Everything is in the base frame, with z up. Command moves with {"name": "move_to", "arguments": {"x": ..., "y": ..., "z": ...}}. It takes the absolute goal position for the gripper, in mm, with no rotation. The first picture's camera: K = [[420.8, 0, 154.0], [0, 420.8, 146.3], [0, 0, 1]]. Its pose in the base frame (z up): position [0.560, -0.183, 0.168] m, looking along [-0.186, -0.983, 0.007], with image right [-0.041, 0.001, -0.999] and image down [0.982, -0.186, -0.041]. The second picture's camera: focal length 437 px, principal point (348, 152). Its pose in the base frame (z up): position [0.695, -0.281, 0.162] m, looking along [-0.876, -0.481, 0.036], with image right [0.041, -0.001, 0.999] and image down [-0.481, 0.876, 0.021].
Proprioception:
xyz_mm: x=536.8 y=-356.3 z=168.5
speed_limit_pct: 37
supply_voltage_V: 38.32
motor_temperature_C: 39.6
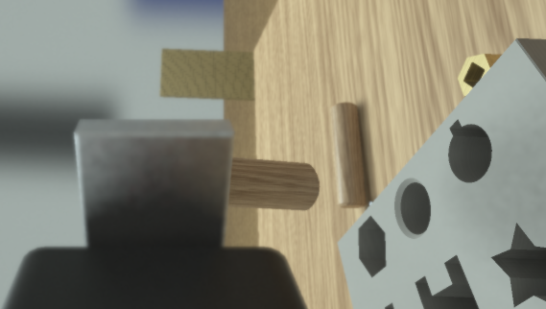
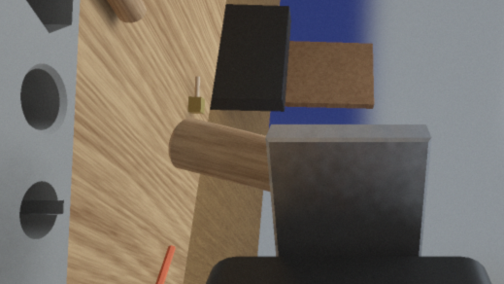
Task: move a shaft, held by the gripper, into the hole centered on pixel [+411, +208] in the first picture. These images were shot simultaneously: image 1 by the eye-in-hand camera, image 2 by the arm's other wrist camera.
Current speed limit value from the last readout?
37%
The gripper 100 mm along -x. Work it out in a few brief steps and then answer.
Now at x=536.8 y=-356.3 z=168.5
Move by x=-100.0 y=0.0 z=0.0
x: 536.8 - 100.0 = 436.8
y: -356.3 + 0.0 = -356.3
z: 168.5 + 0.0 = 168.5
Answer: {"name": "move_to", "arguments": {"x": 436.8, "y": -356.3, "z": 168.5}}
